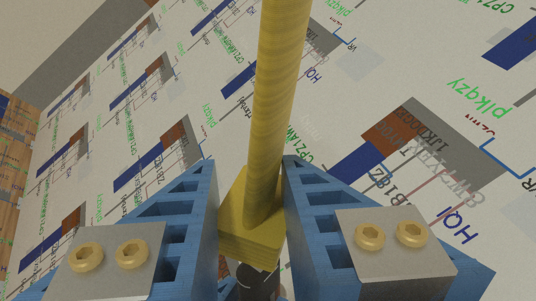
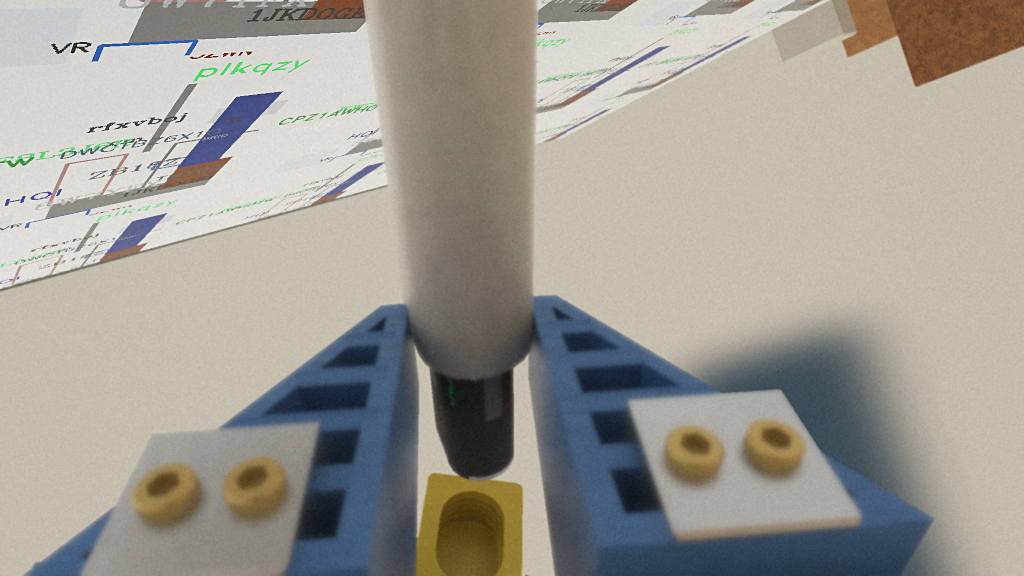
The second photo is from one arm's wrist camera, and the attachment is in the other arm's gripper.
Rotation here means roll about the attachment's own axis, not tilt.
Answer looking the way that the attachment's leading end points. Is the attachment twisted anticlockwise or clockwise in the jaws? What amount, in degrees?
Clockwise, 23°

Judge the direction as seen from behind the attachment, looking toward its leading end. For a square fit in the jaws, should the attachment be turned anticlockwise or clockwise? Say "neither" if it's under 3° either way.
Anticlockwise

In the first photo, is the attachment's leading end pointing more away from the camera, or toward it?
Away

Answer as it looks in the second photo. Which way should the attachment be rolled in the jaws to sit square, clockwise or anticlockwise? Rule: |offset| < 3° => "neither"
Clockwise

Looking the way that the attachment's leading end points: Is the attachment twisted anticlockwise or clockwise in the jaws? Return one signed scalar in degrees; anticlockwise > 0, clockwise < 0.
-23
